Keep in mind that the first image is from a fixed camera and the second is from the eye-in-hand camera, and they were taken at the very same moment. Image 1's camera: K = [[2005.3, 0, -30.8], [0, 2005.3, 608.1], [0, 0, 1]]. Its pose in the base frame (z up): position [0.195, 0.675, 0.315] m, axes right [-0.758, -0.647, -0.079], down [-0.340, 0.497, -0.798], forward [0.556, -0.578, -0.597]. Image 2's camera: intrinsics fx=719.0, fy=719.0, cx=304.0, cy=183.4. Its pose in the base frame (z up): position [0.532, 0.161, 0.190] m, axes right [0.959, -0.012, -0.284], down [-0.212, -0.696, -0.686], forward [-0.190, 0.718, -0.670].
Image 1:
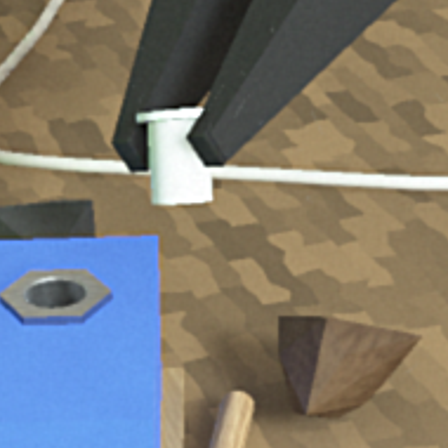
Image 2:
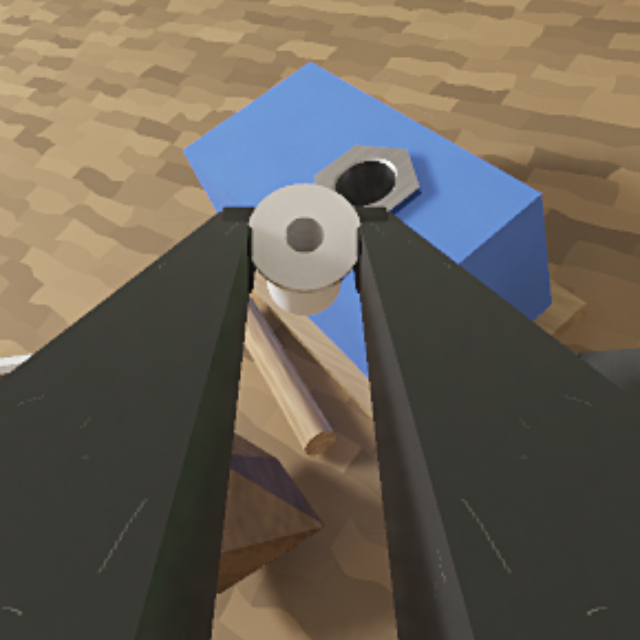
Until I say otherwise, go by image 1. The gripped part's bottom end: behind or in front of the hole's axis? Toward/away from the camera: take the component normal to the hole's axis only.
behind
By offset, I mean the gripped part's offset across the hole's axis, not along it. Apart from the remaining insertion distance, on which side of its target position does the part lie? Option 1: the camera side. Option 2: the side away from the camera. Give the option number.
2
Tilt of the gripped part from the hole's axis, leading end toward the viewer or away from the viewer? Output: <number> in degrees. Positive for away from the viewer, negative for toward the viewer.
-24
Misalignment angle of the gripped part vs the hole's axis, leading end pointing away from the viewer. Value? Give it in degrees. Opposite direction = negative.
-24
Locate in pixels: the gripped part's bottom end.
(182, 202)
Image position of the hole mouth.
(55, 292)
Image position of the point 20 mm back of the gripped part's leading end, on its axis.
(178, 127)
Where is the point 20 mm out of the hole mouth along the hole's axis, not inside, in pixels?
(51, 225)
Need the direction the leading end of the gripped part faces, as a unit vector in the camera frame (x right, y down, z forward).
[0.08, 0.97, 0.22]
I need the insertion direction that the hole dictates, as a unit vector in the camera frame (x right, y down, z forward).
[0.08, 0.80, 0.60]
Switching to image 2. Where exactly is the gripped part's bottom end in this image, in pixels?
(304, 279)
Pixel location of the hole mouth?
(364, 181)
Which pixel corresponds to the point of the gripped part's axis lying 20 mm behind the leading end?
(304, 244)
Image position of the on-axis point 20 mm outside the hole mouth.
(346, 126)
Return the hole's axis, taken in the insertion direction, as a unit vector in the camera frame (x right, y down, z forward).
[0.28, 0.69, 0.67]
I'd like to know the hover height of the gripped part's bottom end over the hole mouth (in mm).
13 mm
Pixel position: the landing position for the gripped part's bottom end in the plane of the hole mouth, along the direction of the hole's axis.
(320, 314)
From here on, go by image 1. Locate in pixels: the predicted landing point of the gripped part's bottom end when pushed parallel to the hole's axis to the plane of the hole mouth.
(182, 245)
